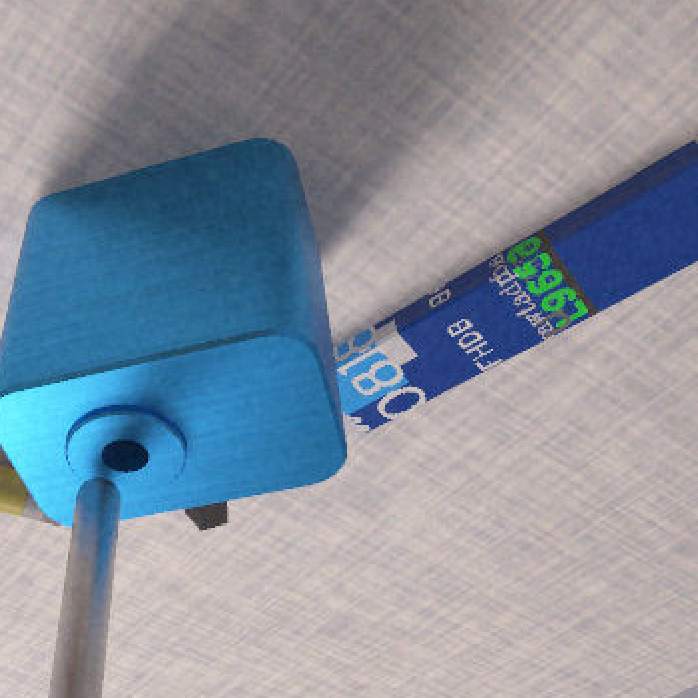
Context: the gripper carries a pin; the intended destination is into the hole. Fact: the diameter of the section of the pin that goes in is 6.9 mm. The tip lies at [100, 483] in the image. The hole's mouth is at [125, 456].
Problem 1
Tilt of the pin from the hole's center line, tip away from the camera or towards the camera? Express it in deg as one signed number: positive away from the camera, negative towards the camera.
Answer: 0
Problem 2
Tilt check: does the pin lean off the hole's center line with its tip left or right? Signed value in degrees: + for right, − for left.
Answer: 1
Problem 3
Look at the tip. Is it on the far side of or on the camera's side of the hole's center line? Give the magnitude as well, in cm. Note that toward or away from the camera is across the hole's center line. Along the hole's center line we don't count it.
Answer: 0.52 cm to the far side
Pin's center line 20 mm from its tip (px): [88, 589]
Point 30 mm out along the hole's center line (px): [112, 624]
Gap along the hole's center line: 0.12 cm
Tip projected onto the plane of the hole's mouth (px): [101, 477]
